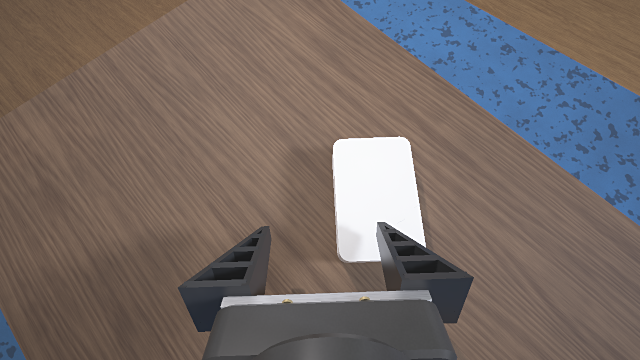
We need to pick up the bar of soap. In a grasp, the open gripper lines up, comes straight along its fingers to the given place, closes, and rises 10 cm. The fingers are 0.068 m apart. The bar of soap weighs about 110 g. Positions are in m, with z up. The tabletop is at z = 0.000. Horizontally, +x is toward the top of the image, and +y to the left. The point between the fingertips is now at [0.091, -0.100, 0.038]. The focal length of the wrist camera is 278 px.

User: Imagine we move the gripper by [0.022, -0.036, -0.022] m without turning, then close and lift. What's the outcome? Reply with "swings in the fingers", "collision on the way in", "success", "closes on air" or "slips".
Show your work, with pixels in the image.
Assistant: Open fingertips: [326, 207] and [418, 204]
Their height above the table: 0.016 m
Way in: clear.
The fingers overlap it by 0.023 m from their tips.
Width at the pads: 0.057 m
Once gripped, the pads press on it head-on.
Weight: about 110 g
Center of mass: [373, 199]
The pads can hold that.
Answer: success
